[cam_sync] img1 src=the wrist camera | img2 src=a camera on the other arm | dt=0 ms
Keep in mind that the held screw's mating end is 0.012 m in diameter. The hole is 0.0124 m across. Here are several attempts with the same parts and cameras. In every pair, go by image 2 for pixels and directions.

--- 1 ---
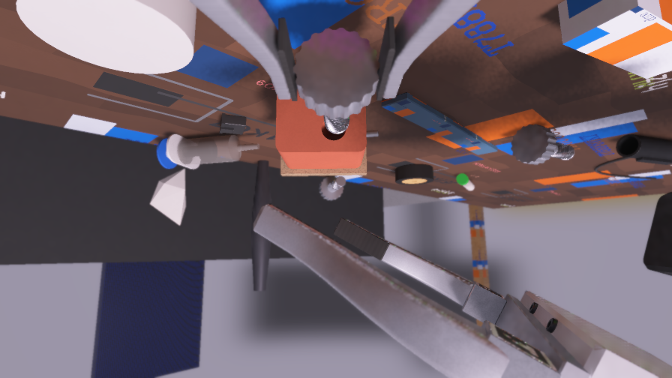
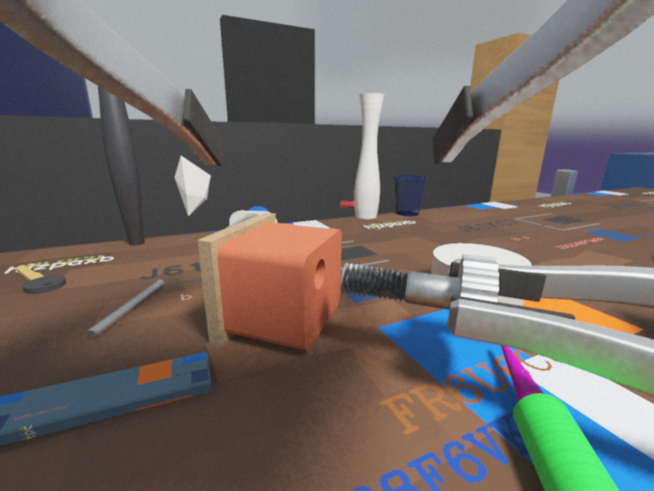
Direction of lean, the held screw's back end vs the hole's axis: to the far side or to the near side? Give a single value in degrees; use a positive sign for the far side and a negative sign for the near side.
0
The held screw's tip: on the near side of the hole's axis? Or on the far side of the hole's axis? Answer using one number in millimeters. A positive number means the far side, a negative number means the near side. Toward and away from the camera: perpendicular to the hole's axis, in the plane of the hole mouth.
-2

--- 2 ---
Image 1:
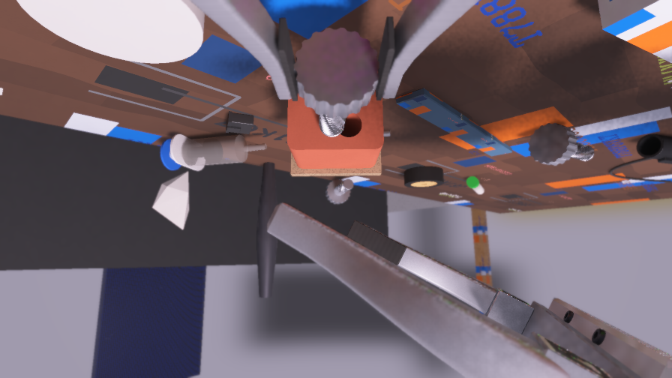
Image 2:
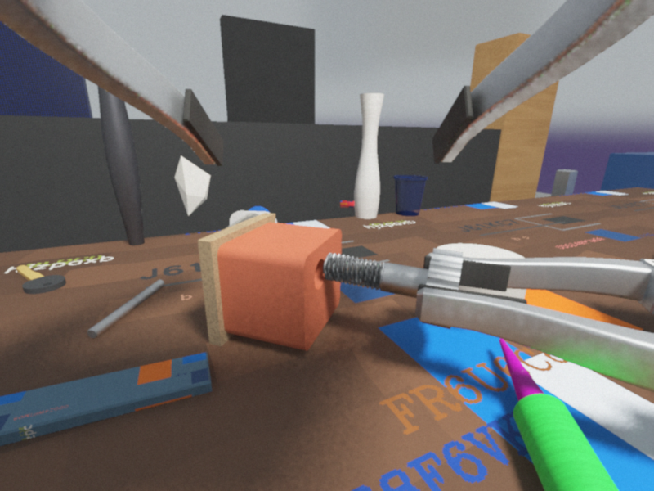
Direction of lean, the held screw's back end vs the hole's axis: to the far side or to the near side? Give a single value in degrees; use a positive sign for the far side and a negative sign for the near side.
-2
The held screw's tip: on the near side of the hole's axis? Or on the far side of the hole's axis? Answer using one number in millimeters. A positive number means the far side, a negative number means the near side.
7

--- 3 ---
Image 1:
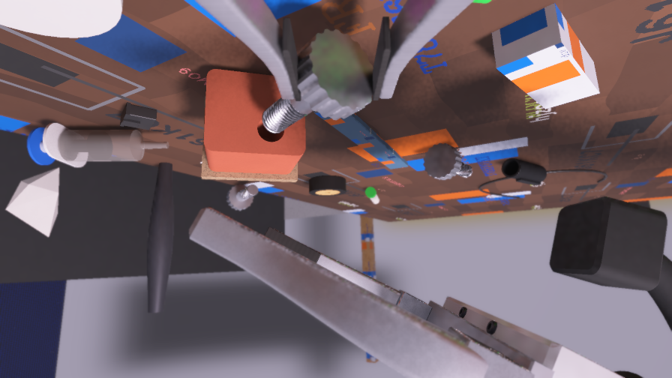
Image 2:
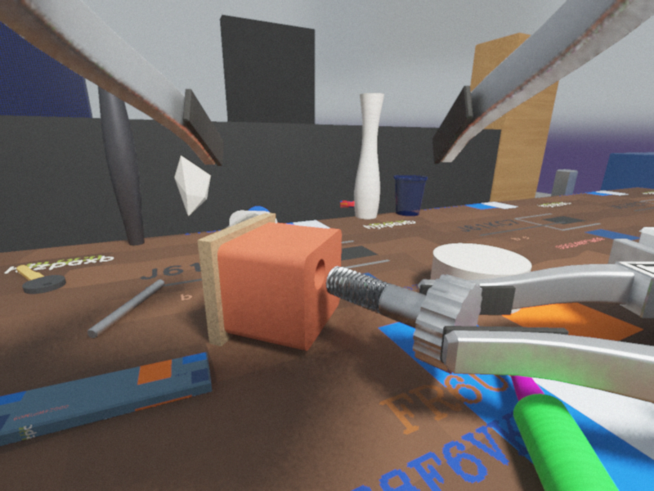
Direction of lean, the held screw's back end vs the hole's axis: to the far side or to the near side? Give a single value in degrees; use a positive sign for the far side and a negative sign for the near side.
-19
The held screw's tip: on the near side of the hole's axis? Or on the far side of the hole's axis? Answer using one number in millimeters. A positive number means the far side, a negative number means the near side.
0

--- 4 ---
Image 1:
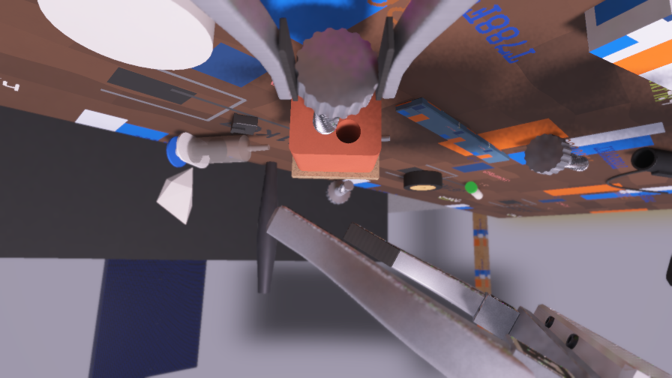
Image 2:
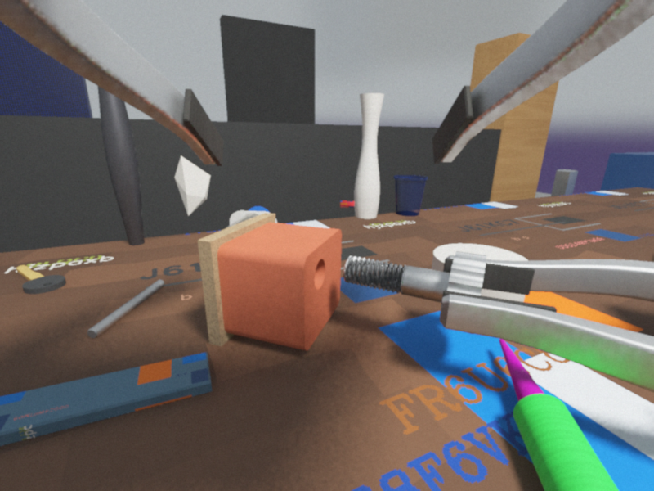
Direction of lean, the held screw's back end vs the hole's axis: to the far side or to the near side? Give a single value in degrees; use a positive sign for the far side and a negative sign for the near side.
-7
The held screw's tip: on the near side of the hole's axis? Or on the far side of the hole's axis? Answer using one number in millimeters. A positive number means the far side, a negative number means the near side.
11

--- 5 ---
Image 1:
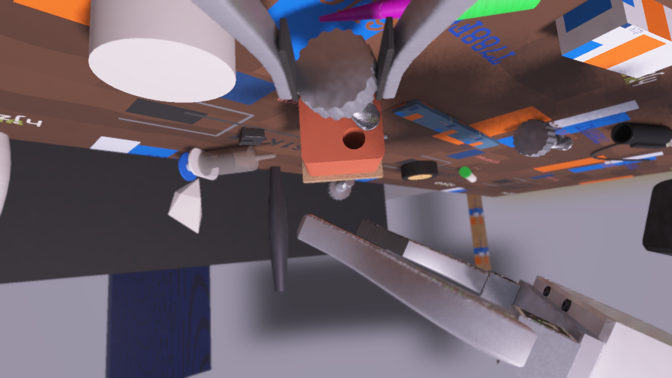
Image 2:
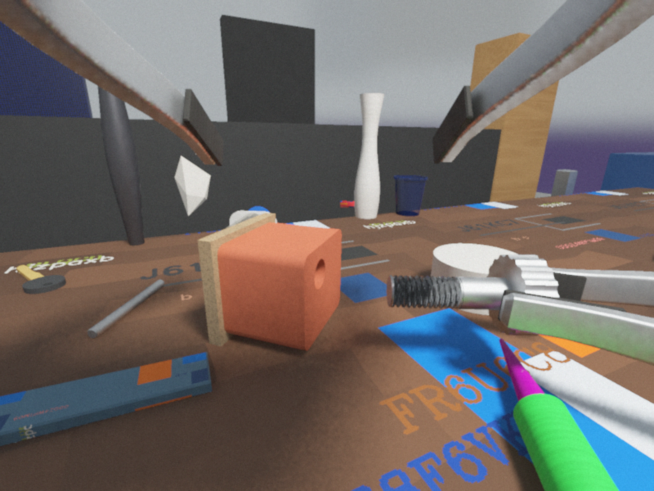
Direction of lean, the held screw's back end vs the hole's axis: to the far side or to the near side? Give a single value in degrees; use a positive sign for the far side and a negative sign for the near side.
17
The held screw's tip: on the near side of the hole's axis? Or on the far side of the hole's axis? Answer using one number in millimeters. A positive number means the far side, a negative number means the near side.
-5

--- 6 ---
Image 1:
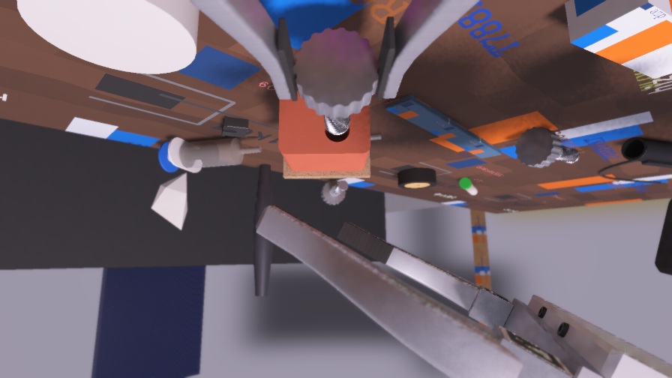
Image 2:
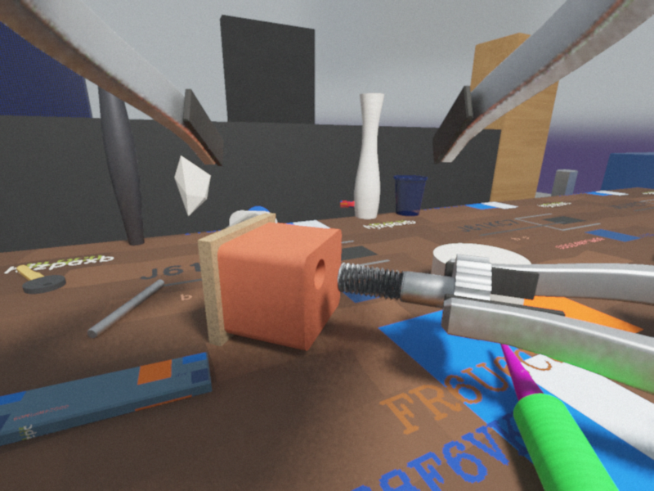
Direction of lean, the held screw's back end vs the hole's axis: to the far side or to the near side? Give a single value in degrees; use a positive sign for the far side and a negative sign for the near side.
0
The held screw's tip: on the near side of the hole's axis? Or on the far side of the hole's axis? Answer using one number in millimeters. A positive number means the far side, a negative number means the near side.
0
